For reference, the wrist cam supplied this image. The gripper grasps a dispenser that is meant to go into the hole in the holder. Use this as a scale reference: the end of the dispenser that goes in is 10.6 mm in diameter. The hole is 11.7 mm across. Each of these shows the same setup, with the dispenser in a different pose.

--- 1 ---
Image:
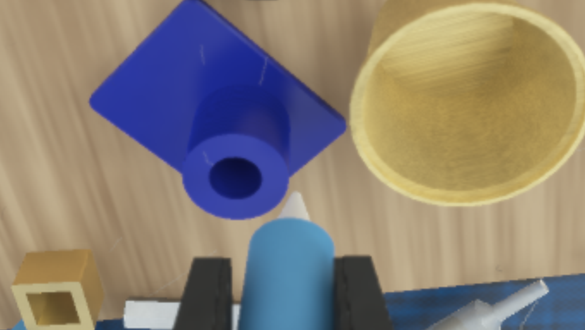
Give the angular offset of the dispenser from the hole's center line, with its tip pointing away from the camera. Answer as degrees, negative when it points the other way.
0
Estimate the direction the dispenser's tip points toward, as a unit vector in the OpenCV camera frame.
[0.06, -0.48, 0.88]
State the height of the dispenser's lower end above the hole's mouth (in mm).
5 mm

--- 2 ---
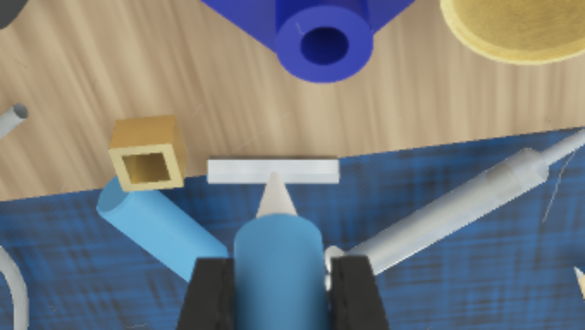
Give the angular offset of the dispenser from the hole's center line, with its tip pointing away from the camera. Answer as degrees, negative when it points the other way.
-1
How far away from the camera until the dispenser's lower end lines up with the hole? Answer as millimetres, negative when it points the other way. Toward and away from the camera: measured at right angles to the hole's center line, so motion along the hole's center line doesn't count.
-7
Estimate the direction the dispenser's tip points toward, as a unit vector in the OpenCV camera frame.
[-0.05, -0.64, 0.77]
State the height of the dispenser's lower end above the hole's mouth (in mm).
34 mm

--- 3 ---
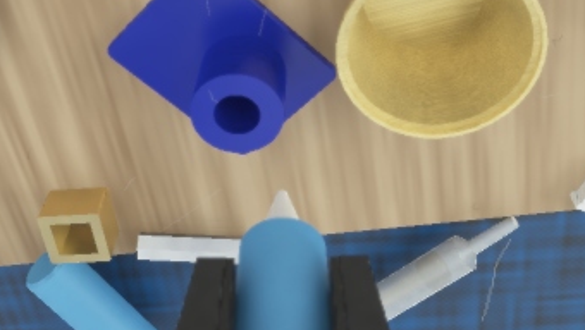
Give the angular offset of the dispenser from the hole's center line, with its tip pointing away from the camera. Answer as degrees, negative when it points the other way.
0
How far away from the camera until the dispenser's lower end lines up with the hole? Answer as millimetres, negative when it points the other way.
2
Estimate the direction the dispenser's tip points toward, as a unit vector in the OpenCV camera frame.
[-0.01, -0.49, 0.87]
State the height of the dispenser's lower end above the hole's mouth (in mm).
31 mm

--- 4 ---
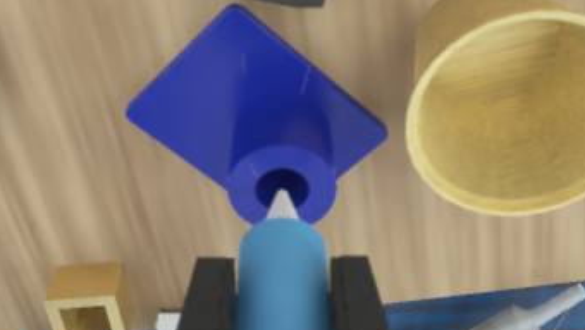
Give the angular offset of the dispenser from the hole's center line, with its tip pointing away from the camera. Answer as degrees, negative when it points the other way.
0
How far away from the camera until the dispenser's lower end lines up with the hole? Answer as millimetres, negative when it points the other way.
0
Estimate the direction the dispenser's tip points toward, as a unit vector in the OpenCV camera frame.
[-0.01, -0.49, 0.87]
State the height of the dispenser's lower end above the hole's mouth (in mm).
1 mm

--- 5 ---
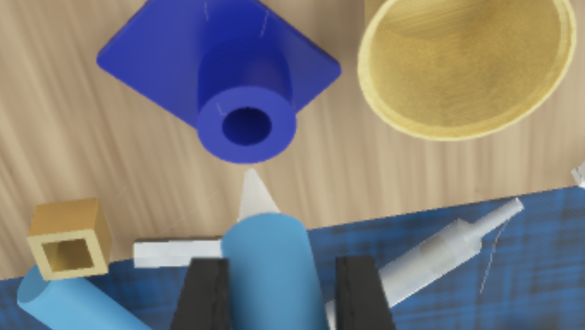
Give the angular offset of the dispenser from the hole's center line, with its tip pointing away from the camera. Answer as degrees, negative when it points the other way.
-8
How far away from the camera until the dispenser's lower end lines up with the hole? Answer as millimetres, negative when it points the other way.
5
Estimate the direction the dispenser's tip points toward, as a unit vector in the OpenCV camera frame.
[-0.19, -0.66, 0.73]
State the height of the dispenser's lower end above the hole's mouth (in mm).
21 mm

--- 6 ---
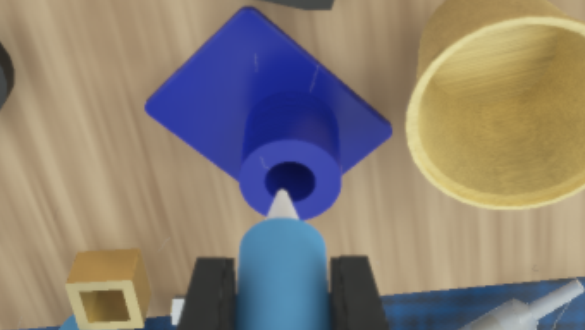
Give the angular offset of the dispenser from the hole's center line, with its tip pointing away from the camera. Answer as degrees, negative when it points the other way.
0
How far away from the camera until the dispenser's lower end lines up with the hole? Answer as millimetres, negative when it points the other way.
5
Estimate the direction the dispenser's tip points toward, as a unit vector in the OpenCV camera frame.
[-0.01, -0.49, 0.87]
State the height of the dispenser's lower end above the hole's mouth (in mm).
10 mm

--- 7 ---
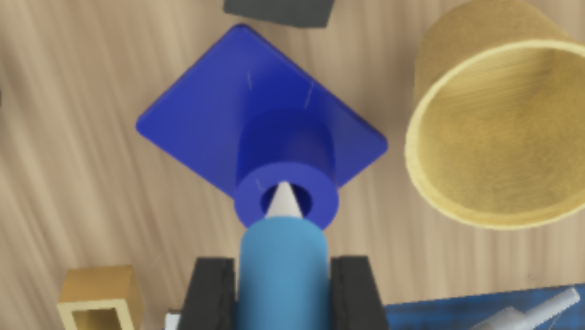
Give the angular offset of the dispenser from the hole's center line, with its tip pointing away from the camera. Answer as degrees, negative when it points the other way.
-3
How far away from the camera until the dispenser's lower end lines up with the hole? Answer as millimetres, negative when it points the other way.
9
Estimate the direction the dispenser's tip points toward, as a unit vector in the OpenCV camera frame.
[0.00, -0.56, 0.83]
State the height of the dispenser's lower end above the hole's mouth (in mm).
5 mm
